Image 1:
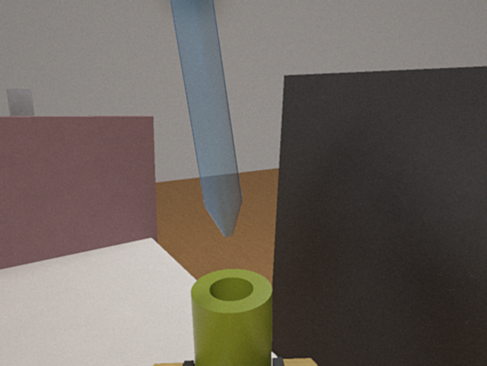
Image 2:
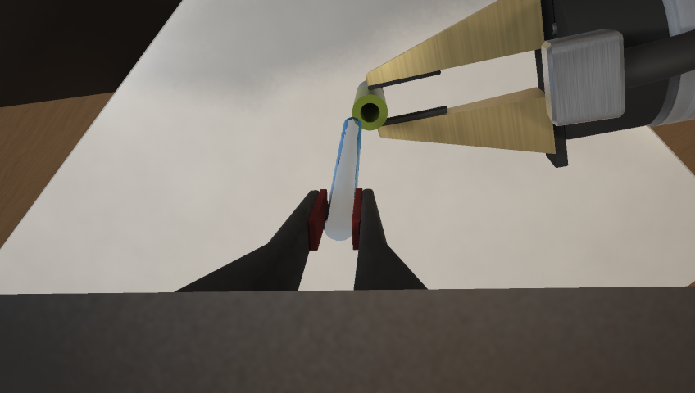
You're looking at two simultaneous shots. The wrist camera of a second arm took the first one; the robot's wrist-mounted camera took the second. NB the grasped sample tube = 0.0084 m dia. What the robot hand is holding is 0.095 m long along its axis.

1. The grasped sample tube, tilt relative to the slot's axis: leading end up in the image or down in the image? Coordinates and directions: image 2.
Up
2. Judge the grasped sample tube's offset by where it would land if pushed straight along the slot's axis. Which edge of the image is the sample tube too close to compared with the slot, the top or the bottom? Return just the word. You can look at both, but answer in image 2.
bottom
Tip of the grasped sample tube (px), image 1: (228, 235)
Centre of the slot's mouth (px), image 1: (231, 288)
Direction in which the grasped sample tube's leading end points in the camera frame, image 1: [0.14, 0.97, 0.21]
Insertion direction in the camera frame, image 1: [0.02, 0.97, 0.24]
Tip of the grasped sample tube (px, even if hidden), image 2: (353, 121)
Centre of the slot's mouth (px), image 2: (369, 112)
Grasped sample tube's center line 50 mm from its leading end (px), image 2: (347, 163)
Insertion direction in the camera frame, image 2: [0.05, -0.34, 0.94]
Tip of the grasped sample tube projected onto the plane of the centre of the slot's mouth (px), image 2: (353, 117)
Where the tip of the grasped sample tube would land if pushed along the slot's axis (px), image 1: (229, 270)
